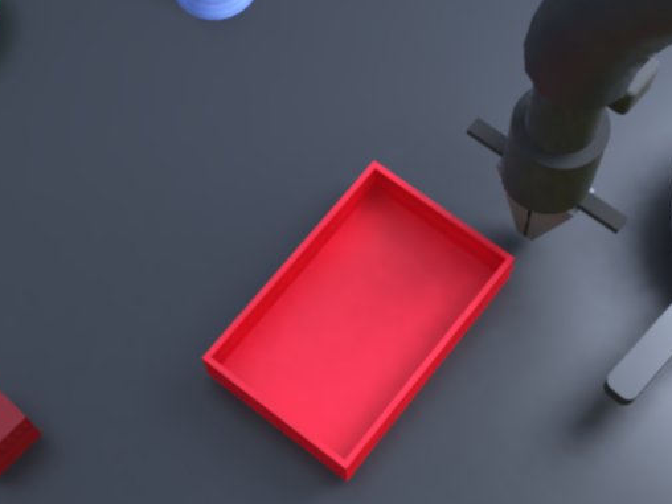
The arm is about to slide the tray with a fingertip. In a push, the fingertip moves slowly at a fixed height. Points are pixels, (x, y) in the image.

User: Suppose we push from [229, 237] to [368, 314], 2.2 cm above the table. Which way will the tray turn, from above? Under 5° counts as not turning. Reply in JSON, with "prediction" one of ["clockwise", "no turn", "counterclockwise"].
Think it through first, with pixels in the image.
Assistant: In the image, it goes mostly right.
The center of mass is at [360, 319]. Projected to the push's height, it's at [360, 313].
The push's line passes through the center of mass.
Pushing right, through the center of mass, slides it with almost no turn.
Answer: {"prediction": "no turn"}
